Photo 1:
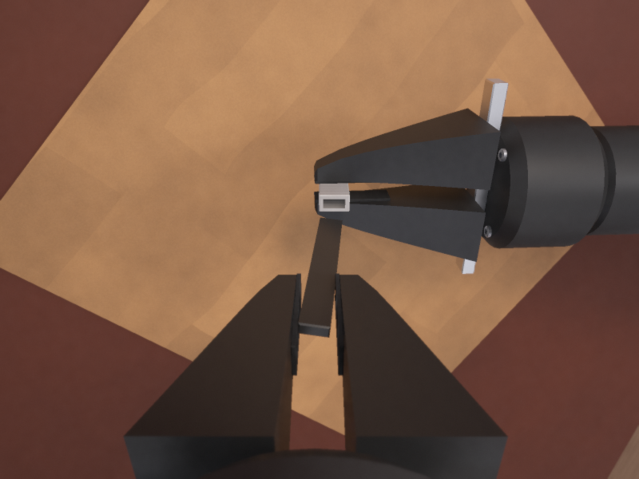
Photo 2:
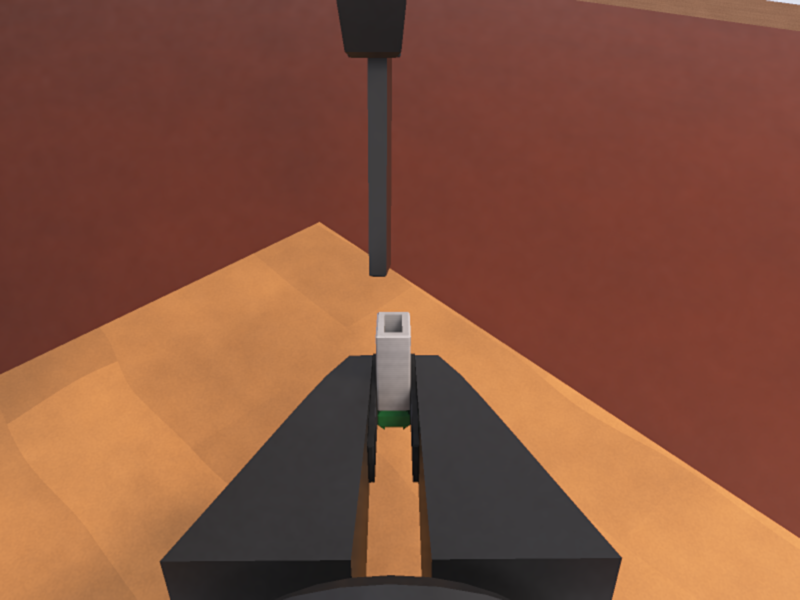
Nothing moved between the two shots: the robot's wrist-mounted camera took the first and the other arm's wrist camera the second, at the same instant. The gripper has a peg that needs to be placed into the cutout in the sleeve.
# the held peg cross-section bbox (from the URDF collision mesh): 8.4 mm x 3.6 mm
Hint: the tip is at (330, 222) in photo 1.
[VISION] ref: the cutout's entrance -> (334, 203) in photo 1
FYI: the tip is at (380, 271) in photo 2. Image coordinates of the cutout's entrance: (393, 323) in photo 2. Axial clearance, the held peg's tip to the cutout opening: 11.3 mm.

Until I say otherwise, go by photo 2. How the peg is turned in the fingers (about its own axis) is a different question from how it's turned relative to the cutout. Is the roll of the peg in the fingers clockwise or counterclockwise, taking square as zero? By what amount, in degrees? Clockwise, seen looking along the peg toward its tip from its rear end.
clockwise, 6 degrees
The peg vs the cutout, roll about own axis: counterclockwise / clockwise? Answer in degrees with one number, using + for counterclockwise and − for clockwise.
-6
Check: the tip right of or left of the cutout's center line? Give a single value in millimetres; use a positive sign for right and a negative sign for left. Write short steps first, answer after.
Tip at (380, 271), cutout at (393, 323)
Gap along the axis ≈ 11.3 mm
Pushed straight in, it lands at (381, 320)
Its miss has a component of 12.1 px left
Scale that way ≈ 4.62 px/mm
Offset = 12.1 / 4.62 = 2.6 mm
Final answer: -2.6
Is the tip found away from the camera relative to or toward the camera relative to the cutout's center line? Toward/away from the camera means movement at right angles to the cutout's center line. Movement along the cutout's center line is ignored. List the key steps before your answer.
Photo 2: tip at (380, 271), cutout at (393, 323)
Photo 1: tip at (330, 222), cutout at (334, 203)
Let g be the gap along the axis, d the offset away from photo 2's camera, and s the offset to the right in photo 2
s ≈ -2.6 mm
In photo 2 it looks 10.8 mm out along the axis: 0.9 g + 0.44 d + 0.01 s = 10.8
In photo 1 it looks -1.7 mm across the axis (right is positive): -1.0 d + 0.05 s = -1.7
Solving: g = 11.3 mm, d = 1.6 mm
Final answer: away
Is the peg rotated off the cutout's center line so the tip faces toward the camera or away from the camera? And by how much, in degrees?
toward, 5 degrees
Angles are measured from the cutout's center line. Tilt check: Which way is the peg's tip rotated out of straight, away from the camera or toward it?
The tip is rotated 5° toward the camera.
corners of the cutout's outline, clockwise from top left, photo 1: (323, 199), (345, 199), (345, 208), (323, 208)
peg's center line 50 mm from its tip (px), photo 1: (318, 299)
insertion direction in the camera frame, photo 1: [0.00, -0.48, 0.88]
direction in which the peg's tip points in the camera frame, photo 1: [0.09, -0.47, 0.88]
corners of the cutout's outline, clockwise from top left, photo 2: (384, 314), (402, 314), (402, 332), (383, 332)
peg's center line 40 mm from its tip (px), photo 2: (380, 66)
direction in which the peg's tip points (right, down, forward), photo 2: [-0.01, 0.94, 0.33]
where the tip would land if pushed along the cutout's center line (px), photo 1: (330, 209)
